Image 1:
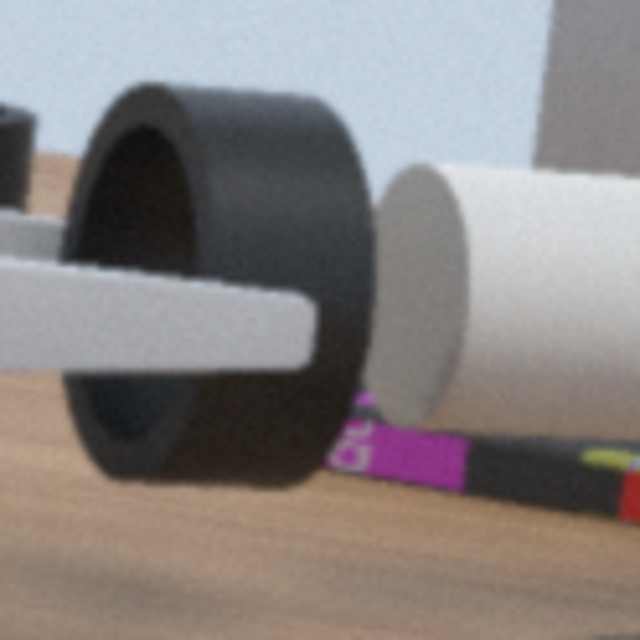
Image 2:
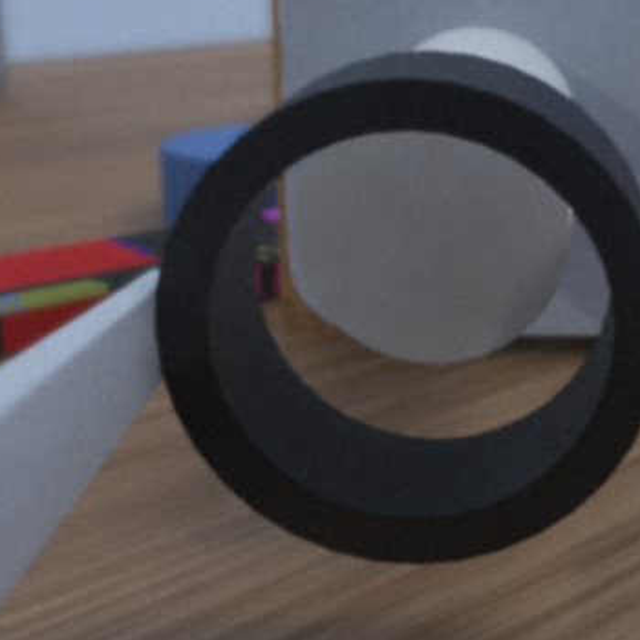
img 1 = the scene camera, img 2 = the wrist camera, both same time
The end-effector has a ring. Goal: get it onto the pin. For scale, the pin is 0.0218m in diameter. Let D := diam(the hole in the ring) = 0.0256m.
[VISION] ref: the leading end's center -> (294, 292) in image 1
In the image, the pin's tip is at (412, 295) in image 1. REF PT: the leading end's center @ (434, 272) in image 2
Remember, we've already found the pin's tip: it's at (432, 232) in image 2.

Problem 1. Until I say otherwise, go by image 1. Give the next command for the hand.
It's lined up and straight, so slide it straight on.
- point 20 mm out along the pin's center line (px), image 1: (184, 279)
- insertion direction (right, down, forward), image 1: [0.86, 0.06, 0.50]
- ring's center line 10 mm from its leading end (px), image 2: (419, 312)
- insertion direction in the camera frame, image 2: [-0.04, -0.22, 0.97]
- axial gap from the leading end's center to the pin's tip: 10.9 mm
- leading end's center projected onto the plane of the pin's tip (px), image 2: (448, 235)
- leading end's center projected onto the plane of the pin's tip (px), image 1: (418, 300)
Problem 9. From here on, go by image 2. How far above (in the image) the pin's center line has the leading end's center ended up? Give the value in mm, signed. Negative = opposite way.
-0.3
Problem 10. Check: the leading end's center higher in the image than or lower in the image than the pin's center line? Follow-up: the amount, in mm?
0.3 mm lower
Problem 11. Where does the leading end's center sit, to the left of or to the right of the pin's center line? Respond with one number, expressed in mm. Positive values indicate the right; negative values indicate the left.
+1.2
